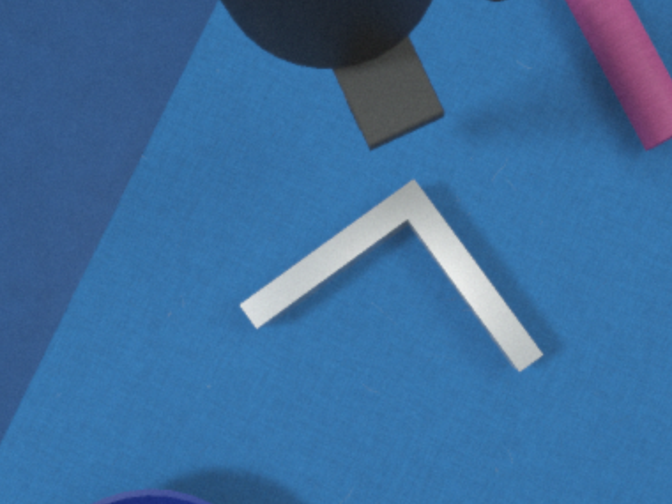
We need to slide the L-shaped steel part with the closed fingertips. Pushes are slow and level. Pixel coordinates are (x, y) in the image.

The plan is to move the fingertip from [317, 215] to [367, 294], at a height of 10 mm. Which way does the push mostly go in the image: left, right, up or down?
down

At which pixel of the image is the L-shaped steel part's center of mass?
[401, 270]

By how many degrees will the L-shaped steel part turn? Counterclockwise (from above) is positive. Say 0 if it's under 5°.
19
